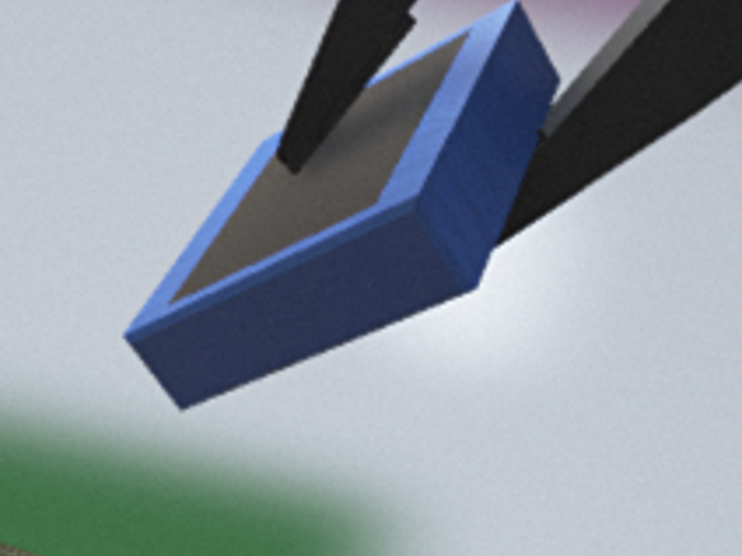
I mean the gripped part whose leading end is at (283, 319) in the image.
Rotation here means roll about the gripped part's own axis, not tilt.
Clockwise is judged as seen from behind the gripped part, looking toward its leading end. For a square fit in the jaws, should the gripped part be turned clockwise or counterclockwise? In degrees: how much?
Clockwise, 19°

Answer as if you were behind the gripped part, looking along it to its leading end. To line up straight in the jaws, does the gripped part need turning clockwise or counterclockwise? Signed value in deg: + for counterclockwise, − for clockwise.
-19

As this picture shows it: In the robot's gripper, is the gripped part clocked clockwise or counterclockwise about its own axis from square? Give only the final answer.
Clockwise

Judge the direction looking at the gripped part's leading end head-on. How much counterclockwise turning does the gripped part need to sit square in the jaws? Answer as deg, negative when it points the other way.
19
